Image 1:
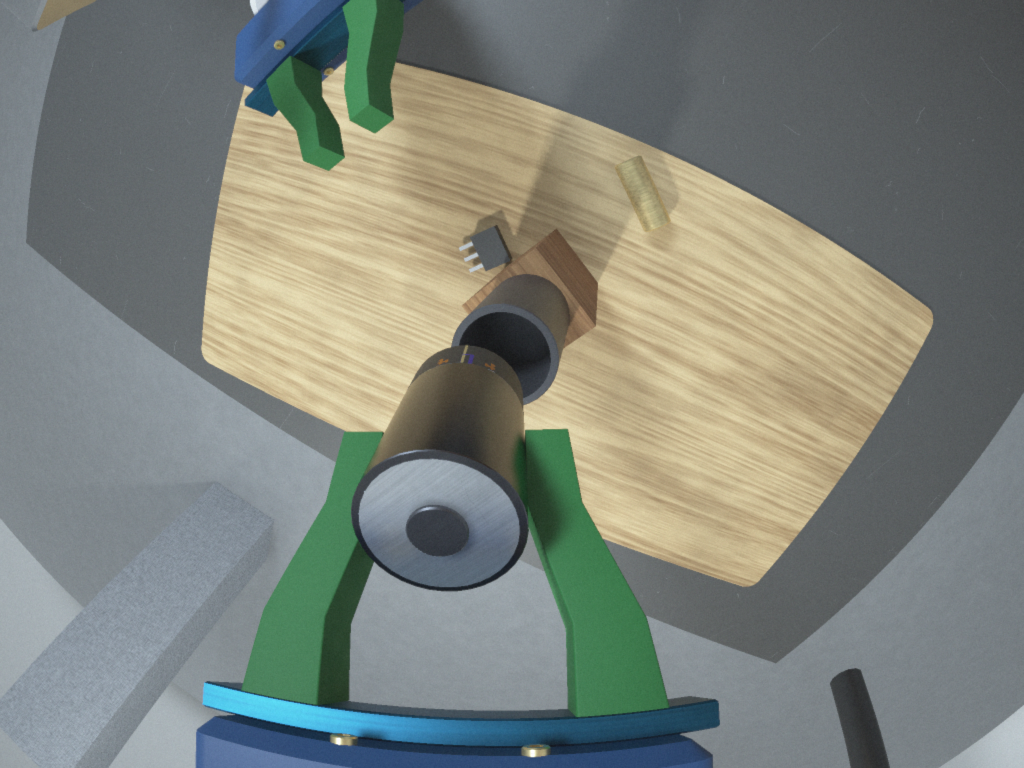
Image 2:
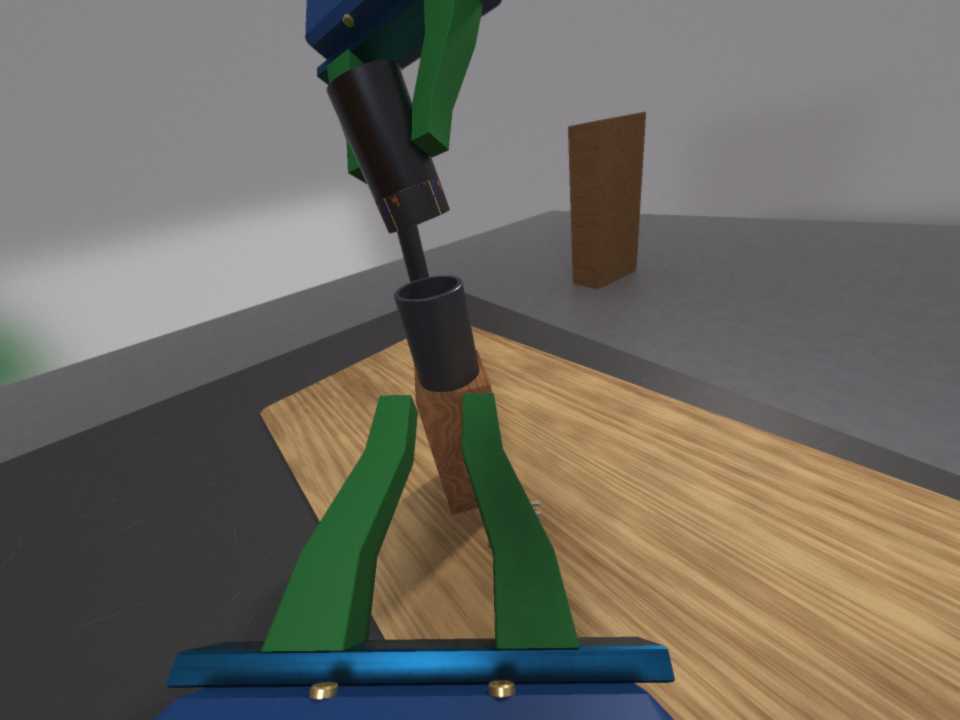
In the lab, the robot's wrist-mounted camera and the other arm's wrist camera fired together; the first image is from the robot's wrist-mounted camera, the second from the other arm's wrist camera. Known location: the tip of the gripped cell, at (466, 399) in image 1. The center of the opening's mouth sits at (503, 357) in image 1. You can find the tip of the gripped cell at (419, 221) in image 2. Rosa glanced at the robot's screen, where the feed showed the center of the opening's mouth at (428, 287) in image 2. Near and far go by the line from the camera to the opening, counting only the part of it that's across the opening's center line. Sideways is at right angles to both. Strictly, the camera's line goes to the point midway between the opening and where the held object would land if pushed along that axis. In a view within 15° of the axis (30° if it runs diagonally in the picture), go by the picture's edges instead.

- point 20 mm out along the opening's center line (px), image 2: (419, 251)
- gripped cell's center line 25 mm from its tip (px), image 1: (457, 438)
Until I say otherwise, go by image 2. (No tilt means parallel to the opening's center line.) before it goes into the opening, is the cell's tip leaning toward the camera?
yes
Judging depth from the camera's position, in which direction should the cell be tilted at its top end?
Toward the camera's position
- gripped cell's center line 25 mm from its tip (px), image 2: (398, 168)
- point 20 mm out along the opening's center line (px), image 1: (491, 379)
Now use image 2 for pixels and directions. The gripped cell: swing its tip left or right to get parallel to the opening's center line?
left
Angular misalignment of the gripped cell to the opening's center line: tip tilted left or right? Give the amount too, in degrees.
8.9° right
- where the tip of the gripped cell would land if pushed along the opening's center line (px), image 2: (435, 287)
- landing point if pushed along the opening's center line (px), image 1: (491, 359)
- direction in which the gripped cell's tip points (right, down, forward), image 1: [0.00, -0.36, 0.93]
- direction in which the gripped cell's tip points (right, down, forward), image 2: [0.32, 0.84, 0.44]
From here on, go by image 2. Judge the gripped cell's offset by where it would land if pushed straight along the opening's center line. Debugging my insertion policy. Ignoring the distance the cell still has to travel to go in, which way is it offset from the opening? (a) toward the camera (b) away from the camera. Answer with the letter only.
a
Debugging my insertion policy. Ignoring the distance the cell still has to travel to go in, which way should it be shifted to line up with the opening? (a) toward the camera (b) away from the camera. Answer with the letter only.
b
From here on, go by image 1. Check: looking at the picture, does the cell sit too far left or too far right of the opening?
Too far left
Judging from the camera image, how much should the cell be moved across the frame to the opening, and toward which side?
3.4 mm toward the right
